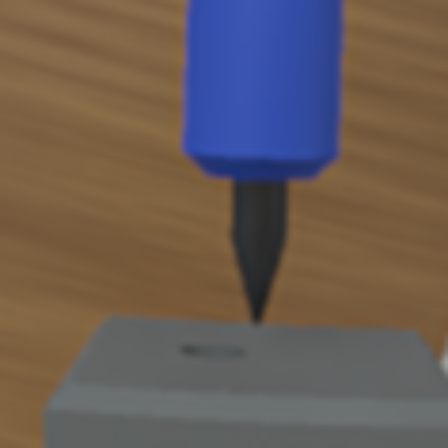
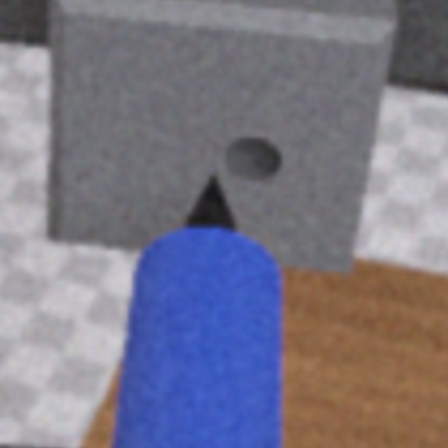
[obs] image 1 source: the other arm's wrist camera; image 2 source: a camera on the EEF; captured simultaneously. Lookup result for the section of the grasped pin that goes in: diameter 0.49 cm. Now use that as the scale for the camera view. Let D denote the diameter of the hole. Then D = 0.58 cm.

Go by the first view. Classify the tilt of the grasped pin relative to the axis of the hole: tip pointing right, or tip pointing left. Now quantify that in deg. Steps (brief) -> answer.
Tip at (256, 324)
20 mm back along its center line: (262, 95)
If it were straight, that would be at (268, 95)
The difference has a component of 5.1 px left
At about 11.61 px/mm, that's 5.1 / 11.61 = 0.4 mm
Its tail end leans asin(0.4 / 20) = 1° that way, so its tip points right
Answer: Right, 1°
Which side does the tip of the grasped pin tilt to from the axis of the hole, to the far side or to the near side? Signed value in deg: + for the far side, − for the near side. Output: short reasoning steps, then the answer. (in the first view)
If it were straight, the grasped pin would be seen about 79° from end-on
It's seen about 79° from end-on
Its tail end leans 79 - 79 = 0°
Answer: 0
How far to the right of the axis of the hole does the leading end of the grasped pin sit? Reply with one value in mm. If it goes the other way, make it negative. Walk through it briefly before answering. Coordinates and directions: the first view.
Tip at (256, 324), hole at (213, 351)
Gap along the axis ≈ 2.5 mm
Pushed straight in, it lands at (255, 352)
Its miss has a component of 42.3 px right
Scale that way ≈ 11.54 px/mm
Offset = 42.3 / 11.54 = 3.7 mm
Answer: 3.7
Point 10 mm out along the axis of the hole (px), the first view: (218, 237)
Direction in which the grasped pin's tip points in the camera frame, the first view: [-0.03, 1.00, -0.08]
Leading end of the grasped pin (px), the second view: (214, 176)
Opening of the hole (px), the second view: (252, 159)
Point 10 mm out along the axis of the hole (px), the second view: (248, 227)
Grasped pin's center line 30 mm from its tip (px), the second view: (198, 408)
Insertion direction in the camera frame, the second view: [0.03, -0.49, 0.87]
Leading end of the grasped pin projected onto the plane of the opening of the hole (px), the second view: (215, 161)
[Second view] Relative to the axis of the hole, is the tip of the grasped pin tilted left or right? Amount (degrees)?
Left, 1°
